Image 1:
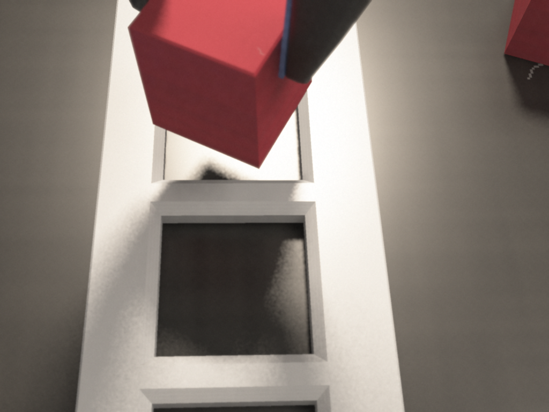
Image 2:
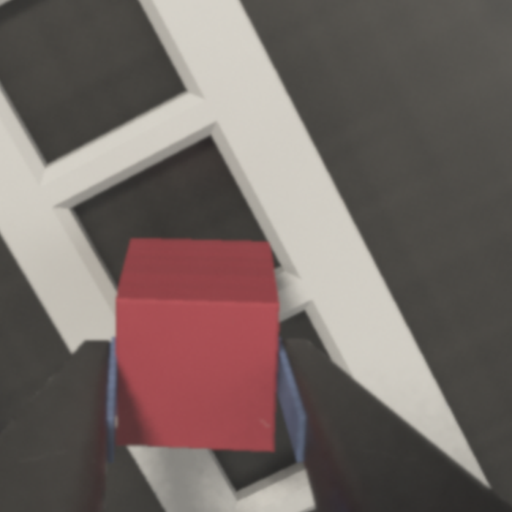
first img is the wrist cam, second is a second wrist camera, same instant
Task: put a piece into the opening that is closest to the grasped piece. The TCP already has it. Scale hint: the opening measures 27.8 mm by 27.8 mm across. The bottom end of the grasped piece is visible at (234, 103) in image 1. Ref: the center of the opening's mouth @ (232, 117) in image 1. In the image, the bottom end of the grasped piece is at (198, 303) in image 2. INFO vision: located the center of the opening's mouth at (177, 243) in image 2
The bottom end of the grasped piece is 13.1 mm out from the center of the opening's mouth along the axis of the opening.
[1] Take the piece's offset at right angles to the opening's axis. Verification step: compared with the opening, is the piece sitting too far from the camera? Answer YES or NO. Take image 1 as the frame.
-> NO
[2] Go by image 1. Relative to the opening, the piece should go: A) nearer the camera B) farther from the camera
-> B
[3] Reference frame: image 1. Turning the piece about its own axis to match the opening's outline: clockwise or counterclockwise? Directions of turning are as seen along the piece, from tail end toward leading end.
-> Counterclockwise
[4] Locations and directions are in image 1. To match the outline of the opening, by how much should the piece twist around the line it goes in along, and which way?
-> Anticlockwise, 29°.
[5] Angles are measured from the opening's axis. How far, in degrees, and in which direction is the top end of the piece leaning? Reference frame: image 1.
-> 4° to the left
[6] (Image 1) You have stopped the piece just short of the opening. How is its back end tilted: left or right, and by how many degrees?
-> Left, 4°
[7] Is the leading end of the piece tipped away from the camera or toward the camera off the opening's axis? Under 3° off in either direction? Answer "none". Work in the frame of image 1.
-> none
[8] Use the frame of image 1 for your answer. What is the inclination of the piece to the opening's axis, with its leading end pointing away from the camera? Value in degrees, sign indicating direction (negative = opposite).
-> 0
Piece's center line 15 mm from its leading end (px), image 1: (229, 48)
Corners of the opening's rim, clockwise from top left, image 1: (167, 64), (296, 65), (303, 174), (162, 174)
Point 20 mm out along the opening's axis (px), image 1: (233, 51)
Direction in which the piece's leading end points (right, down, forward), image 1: [0.00, 0.49, 0.87]
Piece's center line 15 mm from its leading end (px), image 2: (197, 344)
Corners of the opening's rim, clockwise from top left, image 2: (67, 211), (211, 136), (286, 275), (144, 346)
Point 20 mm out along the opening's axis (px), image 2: (179, 284)
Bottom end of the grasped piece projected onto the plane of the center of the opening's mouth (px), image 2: (195, 276)
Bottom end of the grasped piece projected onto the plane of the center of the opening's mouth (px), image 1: (233, 144)
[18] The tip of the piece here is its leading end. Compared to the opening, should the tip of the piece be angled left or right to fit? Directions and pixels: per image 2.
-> Left.
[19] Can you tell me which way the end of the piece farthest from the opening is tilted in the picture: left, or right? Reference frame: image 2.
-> Left
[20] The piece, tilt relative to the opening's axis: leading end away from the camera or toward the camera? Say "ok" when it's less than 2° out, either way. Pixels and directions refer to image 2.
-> ok
